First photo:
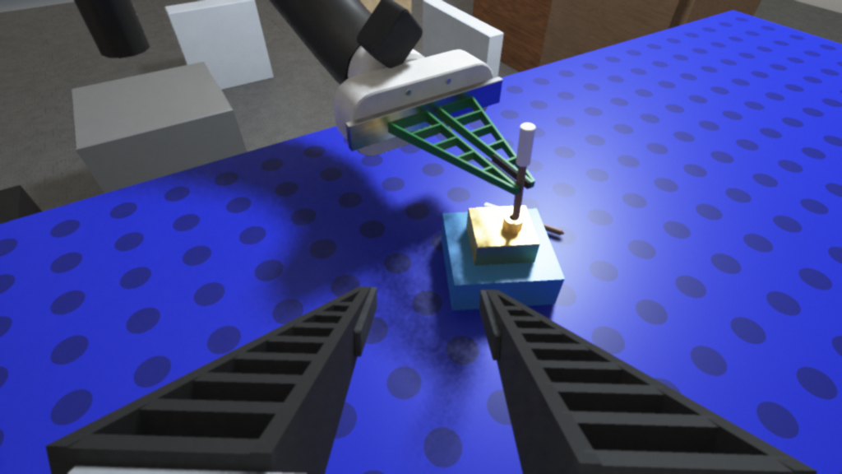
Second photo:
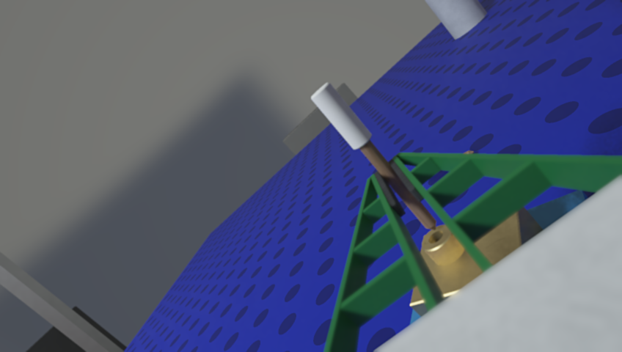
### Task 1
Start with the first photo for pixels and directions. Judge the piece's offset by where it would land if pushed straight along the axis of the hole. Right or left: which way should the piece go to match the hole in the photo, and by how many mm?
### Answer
Left, 1 mm

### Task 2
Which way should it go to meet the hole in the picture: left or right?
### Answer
Left

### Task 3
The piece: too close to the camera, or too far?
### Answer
Too close

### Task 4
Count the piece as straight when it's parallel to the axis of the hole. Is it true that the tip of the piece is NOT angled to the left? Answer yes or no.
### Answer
yes
